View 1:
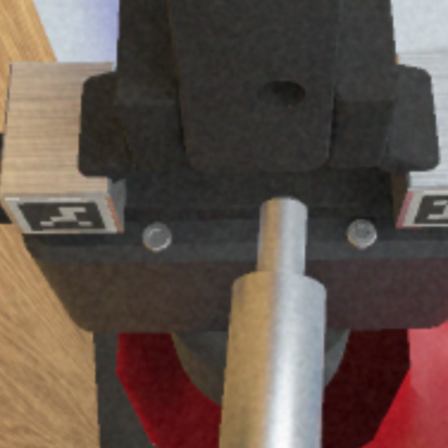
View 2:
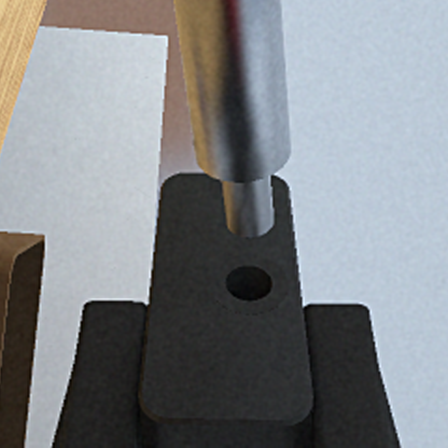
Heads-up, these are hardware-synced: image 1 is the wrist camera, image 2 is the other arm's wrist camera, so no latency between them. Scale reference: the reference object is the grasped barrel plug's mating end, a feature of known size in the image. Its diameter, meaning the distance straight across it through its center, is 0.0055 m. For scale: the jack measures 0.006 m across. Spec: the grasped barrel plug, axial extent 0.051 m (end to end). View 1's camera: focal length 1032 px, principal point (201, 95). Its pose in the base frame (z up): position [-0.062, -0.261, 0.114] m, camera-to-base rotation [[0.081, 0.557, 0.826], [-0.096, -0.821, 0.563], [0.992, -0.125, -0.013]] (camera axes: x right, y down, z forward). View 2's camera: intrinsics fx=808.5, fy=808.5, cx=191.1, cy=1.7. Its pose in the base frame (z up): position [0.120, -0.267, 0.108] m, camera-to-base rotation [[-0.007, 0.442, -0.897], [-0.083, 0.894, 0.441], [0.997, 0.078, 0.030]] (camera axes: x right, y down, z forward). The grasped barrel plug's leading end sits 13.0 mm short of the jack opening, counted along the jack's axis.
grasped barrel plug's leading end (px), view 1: (284, 202)
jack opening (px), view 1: (281, 94)
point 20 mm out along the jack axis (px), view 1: (287, 241)
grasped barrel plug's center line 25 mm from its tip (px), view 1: (271, 413)
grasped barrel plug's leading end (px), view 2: (250, 225)
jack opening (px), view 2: (248, 283)
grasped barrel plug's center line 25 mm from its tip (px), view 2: (231, 41)
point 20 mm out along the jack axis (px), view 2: (250, 156)
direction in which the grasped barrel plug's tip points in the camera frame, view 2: [0.11, 0.88, 0.46]
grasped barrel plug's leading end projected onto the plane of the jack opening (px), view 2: (249, 307)
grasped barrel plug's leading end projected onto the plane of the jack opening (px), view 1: (280, 111)
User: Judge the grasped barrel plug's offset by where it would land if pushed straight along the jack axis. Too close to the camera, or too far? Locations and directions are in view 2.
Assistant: Too close.
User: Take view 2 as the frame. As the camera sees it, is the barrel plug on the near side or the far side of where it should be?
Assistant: the near side
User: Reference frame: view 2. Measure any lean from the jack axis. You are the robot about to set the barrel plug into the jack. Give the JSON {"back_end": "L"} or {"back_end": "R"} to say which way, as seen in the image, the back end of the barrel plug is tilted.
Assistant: {"back_end": "L"}
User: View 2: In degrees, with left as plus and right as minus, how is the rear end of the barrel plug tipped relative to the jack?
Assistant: +5.1°
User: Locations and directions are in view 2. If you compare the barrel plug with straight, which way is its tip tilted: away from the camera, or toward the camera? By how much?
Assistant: Away from the camera, 1.8 degrees
